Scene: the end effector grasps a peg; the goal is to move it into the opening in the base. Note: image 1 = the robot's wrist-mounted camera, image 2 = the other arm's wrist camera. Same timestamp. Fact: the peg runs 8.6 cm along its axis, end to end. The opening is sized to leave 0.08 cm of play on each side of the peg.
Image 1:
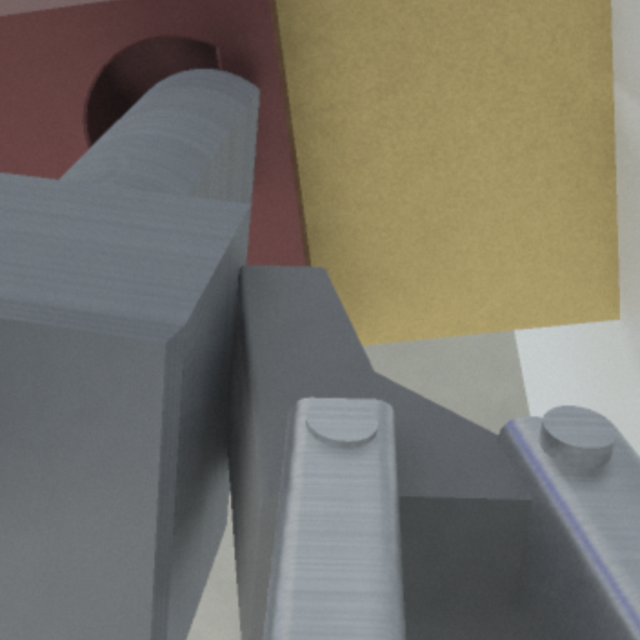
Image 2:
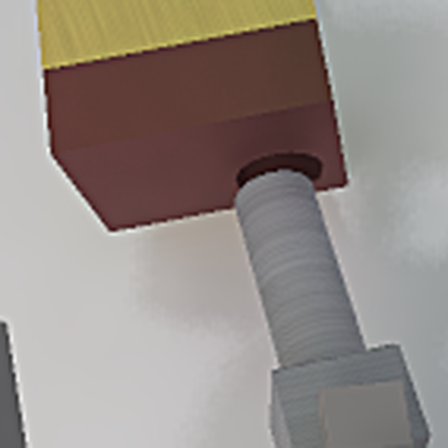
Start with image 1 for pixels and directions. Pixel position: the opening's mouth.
(173,123)
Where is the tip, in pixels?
(207,151)
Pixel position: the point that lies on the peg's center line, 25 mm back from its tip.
(162,214)
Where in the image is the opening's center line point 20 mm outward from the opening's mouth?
(162,182)
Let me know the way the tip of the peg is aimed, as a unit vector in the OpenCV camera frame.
[0.25, -0.32, 0.91]
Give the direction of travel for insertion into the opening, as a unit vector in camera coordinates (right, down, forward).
[0.09, -0.41, 0.91]
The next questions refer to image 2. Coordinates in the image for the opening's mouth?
(280,175)
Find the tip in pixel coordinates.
(274,196)
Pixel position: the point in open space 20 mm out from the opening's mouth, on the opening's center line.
(292,240)
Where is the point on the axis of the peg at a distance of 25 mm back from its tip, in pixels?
(296,270)
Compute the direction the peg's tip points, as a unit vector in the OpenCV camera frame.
[-0.29, -0.83, 0.48]
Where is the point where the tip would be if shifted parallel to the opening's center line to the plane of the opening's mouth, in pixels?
(271,184)
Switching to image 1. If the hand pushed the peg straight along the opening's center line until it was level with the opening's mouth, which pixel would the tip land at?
(208,140)
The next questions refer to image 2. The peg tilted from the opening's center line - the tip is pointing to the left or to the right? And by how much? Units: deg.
6 deg left
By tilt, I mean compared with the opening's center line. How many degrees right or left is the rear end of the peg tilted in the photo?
6° right.
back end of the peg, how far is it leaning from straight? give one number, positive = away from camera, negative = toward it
-9°
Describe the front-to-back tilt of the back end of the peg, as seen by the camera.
Leaning toward the camera
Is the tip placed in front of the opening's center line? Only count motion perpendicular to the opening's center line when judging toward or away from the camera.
No
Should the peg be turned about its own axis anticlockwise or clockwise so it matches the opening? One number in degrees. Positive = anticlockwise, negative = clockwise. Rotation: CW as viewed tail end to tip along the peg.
11
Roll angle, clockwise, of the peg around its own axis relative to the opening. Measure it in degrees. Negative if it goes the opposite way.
11
